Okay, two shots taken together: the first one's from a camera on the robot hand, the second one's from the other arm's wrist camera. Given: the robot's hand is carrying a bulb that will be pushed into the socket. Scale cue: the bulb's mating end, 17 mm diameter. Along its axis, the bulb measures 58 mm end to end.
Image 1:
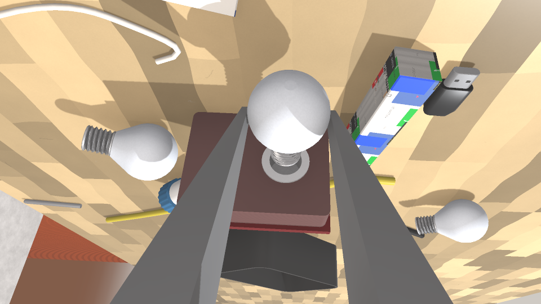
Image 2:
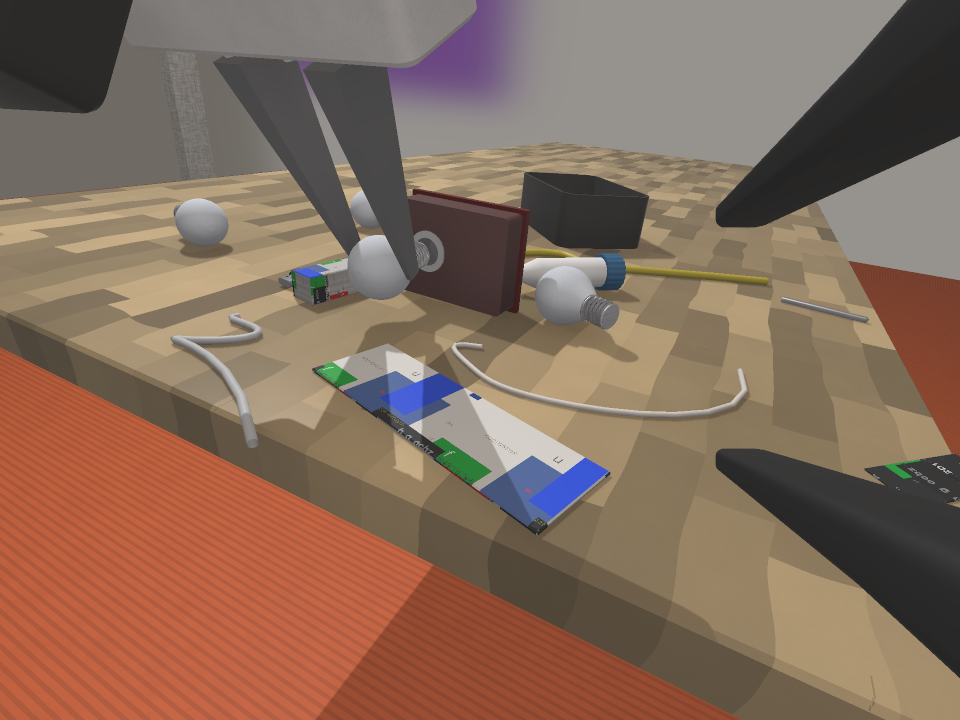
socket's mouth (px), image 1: x=285, y=160
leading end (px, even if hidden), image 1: x=285, y=153
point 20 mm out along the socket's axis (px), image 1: x=286, y=142
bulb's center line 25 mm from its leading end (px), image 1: x=287, y=128
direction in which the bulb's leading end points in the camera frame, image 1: [0.00, 0.49, 0.87]
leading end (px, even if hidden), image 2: x=419, y=254
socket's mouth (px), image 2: x=426, y=251
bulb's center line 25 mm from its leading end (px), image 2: x=395, y=262
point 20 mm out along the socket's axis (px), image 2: x=408, y=258
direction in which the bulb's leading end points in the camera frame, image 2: [0.50, -0.37, 0.78]
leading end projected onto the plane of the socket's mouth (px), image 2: x=426, y=251
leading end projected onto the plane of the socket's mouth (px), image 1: x=285, y=160

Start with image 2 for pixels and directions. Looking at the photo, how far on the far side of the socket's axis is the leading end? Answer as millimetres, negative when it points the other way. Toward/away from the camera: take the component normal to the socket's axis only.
-0.1

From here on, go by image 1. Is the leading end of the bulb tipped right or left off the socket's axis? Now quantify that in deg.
0°
